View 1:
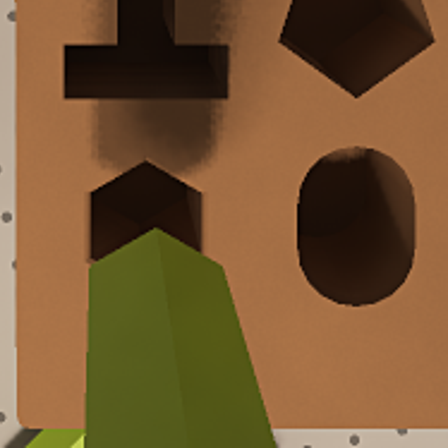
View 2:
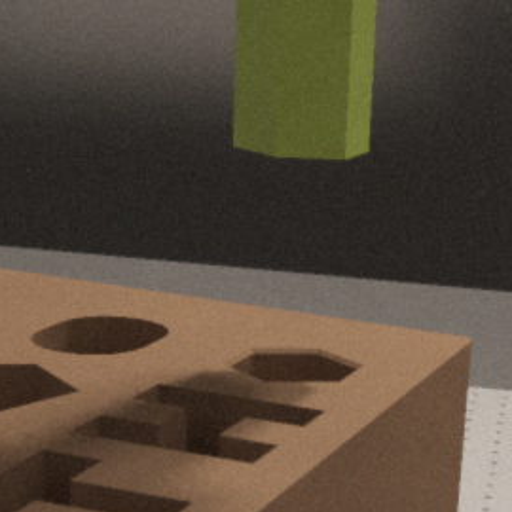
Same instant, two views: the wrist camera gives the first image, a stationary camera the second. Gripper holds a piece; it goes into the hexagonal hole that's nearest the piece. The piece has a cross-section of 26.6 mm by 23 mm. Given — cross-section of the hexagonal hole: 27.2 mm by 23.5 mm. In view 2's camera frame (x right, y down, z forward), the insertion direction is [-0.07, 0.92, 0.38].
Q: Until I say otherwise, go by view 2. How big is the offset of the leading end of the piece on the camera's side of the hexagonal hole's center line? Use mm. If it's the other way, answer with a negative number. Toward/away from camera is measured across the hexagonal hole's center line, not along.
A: 0

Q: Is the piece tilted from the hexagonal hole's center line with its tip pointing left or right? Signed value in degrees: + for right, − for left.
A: 0

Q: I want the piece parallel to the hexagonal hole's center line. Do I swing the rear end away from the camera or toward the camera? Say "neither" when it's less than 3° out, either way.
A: neither
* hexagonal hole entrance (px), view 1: (145, 226)
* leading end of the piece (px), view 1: (156, 304)
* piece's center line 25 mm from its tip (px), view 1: (163, 365)
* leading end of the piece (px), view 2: (301, 148)
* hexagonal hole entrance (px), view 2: (293, 364)
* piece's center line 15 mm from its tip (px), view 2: (304, 68)
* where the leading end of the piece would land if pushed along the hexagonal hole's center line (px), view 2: (293, 364)
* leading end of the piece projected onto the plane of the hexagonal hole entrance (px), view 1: (146, 227)
